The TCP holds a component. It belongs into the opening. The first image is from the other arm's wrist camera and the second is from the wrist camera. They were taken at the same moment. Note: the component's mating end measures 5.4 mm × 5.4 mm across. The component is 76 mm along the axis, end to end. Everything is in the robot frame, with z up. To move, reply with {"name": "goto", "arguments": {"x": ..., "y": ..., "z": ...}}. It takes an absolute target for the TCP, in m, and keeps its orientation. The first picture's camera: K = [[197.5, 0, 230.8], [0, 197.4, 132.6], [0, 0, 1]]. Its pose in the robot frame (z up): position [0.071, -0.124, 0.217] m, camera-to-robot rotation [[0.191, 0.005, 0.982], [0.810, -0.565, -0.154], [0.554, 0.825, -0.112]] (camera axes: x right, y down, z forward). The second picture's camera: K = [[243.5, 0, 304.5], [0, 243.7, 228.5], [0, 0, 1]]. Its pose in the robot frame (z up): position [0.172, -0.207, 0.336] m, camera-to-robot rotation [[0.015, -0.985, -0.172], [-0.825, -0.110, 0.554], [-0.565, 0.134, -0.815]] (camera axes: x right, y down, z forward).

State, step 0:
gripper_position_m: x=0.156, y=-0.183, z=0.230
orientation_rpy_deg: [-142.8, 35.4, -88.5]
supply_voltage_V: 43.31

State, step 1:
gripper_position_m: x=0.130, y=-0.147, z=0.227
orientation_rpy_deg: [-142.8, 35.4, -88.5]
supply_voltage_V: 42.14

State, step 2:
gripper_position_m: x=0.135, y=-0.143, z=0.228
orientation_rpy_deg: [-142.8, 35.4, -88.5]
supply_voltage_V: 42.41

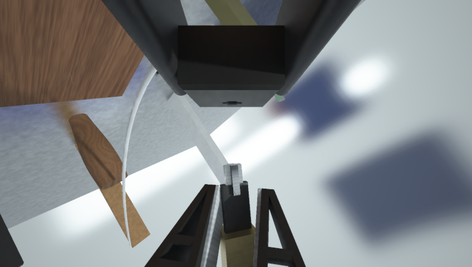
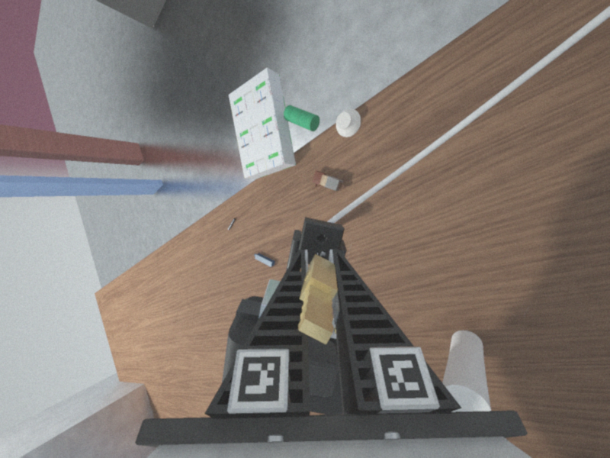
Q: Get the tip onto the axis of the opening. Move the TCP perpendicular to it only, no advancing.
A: {"name": "goto", "arguments": {"x": 0.140, "y": -0.144, "z": 0.228}}

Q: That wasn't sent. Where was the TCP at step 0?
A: x=0.156, y=-0.183, z=0.230

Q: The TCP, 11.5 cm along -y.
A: {"name": "goto", "arguments": {"x": 0.135, "y": -0.258, "z": 0.228}}
